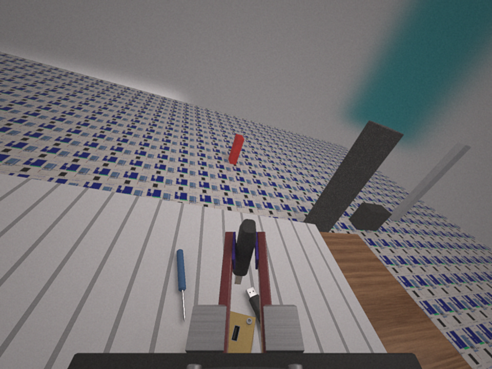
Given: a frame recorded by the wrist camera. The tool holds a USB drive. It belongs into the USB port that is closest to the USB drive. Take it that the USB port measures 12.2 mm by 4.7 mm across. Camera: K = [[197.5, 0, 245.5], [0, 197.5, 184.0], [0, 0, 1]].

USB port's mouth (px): (235, 333)
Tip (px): (237, 276)
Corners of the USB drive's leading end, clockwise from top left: (235, 268), (241, 268), (240, 284), (234, 284)
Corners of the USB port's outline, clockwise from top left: (235, 325), (239, 326), (236, 341), (231, 339)
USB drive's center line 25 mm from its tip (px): (242, 254)
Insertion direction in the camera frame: [-0.04, 0.88, 0.48]
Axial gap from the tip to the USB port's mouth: 88.7 mm
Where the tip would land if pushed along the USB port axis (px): (236, 338)
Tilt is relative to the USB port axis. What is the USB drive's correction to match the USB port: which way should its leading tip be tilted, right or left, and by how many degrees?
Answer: Right, 7 degrees
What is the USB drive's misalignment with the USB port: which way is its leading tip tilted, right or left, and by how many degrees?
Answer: Left, 7 degrees
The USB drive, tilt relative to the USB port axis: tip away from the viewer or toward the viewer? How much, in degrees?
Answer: 6 degrees away
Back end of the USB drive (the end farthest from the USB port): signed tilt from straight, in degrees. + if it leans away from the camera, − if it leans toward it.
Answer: -6°
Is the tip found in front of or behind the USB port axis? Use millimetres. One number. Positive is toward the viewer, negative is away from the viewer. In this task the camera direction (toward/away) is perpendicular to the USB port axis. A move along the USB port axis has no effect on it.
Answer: 4.9
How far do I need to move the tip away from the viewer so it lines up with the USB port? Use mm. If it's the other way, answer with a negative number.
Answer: 4.9
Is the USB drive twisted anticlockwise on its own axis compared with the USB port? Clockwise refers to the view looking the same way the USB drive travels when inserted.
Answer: Yes
